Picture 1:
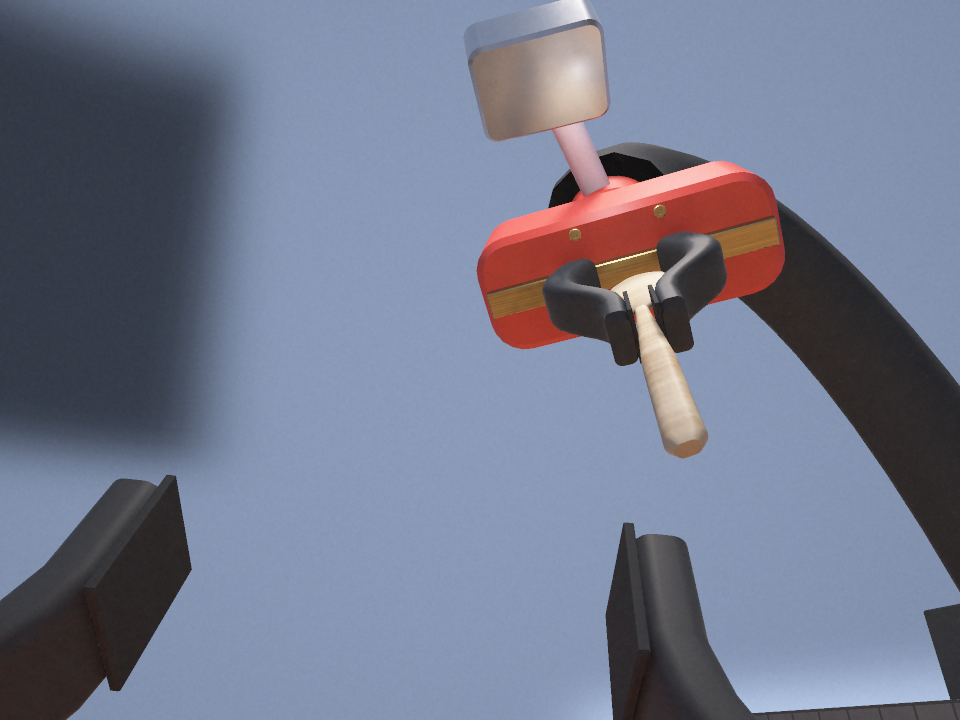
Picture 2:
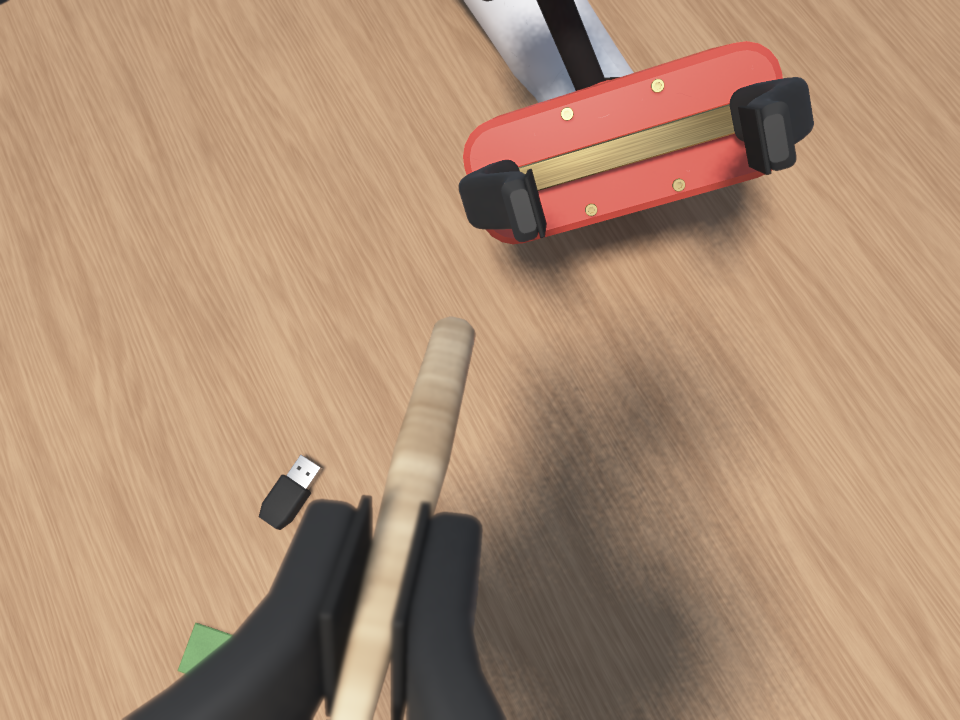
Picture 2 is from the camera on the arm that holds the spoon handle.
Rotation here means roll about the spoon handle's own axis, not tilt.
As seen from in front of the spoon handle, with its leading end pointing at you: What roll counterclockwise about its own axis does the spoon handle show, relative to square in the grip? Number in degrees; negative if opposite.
9
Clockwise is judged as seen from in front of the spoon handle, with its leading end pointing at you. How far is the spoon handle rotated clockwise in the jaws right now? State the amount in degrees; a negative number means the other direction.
-9
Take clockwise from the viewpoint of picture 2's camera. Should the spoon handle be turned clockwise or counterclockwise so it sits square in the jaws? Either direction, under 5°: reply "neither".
counterclockwise
